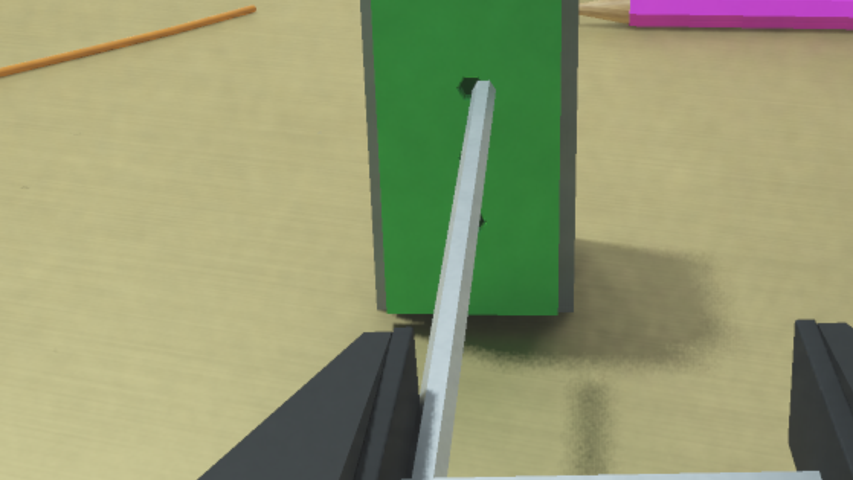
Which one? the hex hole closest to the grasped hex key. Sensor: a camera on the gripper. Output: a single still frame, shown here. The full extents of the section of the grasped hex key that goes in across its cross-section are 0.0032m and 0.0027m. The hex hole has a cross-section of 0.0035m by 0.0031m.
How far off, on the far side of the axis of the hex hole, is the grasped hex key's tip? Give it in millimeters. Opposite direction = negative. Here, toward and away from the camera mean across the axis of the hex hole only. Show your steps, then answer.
Tip at (484, 89), hex hole at (470, 88)
Gap along the axis ≈ 7.0 mm
Pushed straight in, it lands at (487, 74)
Its miss has a component of 17.3 px closer to the camera
Scale that way ≈ 6.79 px/mm
Offset = 17.3 / 6.79 = 2.5 mm
Answer: -2.5
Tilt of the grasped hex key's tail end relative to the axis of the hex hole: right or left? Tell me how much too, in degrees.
Right, 1°
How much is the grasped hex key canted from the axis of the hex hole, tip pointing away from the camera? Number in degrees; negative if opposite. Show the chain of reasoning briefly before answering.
If it were straight, the grasped hex key would be seen about 18° from end-on
It's seen about 22° from end-on
Its tail end leans 22 - 18 = 4° farther from the camera, so its tip points closer to the camera
Answer: -4
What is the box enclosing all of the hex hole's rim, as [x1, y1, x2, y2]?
[459, 77, 482, 98]
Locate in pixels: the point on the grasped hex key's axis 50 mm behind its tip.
(456, 274)
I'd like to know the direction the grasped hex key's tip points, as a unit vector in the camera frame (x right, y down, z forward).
[0.01, -0.45, 0.89]
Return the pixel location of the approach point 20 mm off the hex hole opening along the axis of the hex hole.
(459, 136)
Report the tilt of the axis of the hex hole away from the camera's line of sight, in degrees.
18°
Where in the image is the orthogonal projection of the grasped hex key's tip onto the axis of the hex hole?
(467, 104)
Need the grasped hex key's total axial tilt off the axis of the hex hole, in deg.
4°
